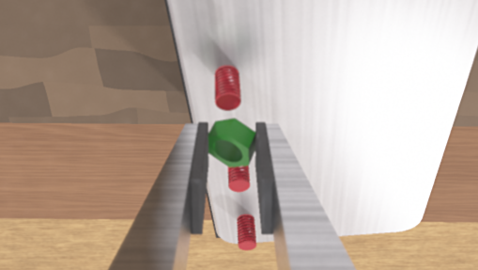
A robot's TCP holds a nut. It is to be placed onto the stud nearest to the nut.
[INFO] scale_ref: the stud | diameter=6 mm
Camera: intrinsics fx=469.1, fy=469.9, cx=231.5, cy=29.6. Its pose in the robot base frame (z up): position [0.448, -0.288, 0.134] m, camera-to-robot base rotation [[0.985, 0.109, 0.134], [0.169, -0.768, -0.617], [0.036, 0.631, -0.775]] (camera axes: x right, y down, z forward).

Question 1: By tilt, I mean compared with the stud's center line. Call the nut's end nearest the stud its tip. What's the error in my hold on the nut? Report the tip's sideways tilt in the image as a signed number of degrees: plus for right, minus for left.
23.7°
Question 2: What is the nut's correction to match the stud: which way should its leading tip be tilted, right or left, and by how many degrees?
Left, 23.7 degrees
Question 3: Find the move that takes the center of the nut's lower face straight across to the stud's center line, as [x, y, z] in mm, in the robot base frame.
[-2.8, 6.3, 0.0]
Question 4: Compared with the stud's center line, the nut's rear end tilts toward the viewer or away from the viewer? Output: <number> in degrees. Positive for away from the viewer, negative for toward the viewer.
-1.9
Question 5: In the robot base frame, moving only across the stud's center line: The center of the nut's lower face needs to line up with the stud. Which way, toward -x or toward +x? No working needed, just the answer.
-x
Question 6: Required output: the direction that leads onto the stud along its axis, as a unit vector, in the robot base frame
[0.00, 0.00, -1.00]
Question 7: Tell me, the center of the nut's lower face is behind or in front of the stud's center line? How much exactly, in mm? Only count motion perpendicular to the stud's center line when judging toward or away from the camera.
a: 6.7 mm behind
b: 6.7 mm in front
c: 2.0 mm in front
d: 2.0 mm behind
a
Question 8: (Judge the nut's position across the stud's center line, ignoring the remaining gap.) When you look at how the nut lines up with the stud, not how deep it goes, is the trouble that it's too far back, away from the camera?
Yes
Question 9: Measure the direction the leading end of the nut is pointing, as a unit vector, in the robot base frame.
[0.40, 0.05, -0.92]
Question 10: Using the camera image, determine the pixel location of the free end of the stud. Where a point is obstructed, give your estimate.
(228, 102)
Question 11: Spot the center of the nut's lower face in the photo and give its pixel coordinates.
(236, 133)
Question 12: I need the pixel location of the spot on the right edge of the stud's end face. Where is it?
(241, 102)
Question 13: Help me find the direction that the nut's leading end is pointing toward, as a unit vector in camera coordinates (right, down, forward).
[0.37, -0.57, 0.73]
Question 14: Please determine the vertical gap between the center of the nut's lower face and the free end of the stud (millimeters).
3.3
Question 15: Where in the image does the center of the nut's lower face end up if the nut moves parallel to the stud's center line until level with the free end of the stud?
(235, 122)
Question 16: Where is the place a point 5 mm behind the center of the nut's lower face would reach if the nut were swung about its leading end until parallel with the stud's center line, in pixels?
(237, 152)
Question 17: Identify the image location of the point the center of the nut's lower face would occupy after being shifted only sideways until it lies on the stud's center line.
(228, 114)
